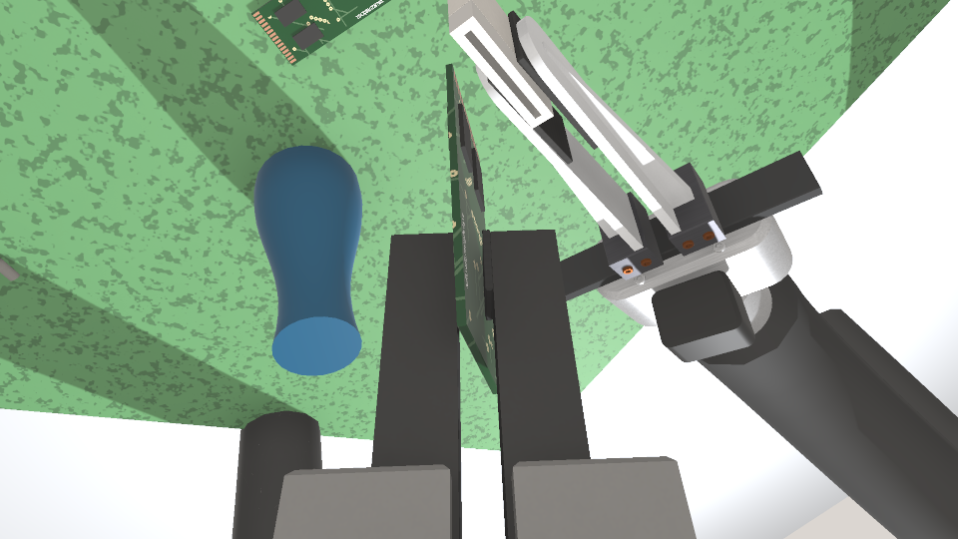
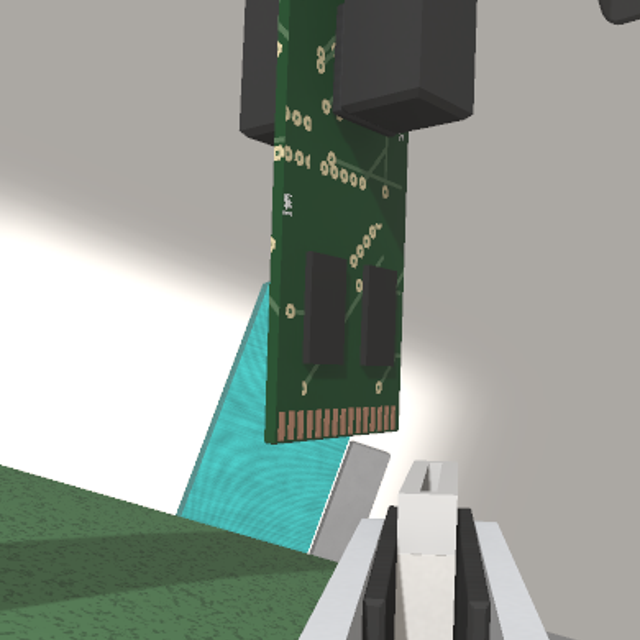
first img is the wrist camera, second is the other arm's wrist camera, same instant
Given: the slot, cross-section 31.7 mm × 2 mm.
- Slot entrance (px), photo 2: (432, 475)
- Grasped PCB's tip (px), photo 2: (339, 437)
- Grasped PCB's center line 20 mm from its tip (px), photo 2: (343, 292)

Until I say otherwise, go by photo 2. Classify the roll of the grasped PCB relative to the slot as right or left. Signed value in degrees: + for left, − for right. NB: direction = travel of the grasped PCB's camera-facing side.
+24.9

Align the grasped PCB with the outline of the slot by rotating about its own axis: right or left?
Right

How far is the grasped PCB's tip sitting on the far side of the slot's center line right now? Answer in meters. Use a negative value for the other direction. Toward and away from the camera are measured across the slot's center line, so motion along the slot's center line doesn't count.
+0.0017

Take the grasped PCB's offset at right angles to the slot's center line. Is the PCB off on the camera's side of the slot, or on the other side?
the other side
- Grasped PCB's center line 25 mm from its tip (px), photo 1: (469, 186)

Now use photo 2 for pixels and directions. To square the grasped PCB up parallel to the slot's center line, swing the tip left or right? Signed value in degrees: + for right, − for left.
0.0
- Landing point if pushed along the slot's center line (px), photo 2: (337, 471)
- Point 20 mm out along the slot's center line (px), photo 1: (513, 131)
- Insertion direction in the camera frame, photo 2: [-0.03, 1.00, 0.00]
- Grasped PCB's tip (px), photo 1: (464, 115)
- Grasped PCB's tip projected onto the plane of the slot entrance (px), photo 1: (463, 103)
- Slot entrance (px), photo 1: (505, 78)
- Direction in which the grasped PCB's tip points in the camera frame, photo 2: [-0.03, 1.00, 0.00]

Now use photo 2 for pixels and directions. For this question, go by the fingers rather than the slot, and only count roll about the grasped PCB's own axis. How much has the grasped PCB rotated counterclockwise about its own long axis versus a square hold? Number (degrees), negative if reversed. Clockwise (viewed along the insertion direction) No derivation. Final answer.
+11.1
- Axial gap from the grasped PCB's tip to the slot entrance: 0.0048 m

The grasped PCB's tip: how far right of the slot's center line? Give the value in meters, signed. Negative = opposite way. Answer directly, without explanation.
-0.0130

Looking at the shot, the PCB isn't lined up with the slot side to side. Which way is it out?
Left
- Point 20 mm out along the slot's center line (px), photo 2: (437, 329)

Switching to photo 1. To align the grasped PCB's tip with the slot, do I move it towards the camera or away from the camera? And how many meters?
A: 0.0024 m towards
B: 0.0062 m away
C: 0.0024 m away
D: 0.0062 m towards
D

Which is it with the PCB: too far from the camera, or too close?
Too far from the camera, 6.2 mm.
